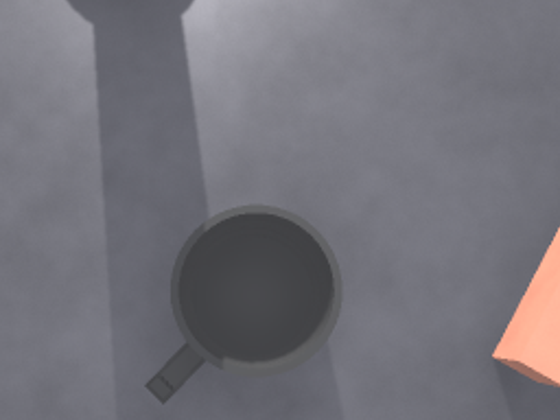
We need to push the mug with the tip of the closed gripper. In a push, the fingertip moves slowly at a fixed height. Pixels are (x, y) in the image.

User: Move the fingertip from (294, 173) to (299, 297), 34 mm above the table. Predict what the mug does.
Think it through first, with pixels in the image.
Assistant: In the image, it goes mostly down.
The center of mass is at (245, 302).
The push's line passes right of the center of mass.
Pushing down, right of the center of mass, turns it clockwise.
Answer: It slides, and turns clockwise by about 45° (seen from above).
